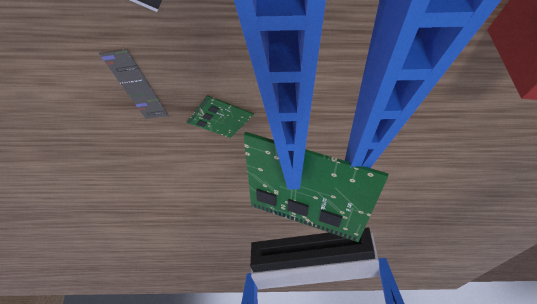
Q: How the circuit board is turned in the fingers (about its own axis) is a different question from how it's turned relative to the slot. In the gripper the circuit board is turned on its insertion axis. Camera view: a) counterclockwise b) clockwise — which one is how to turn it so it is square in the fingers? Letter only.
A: a
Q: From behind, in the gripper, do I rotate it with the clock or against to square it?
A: against
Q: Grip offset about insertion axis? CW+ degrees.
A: +22°
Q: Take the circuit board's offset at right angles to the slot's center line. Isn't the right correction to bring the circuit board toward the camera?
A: No
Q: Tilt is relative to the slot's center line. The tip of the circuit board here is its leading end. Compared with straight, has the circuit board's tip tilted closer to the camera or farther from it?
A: Farther from the camera.
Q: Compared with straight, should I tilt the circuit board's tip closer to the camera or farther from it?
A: Closer to the camera.
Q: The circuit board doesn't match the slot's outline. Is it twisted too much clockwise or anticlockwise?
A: clockwise
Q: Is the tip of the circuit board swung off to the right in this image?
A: No.
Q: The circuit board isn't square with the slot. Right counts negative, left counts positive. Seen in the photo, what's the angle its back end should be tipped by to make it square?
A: 10°
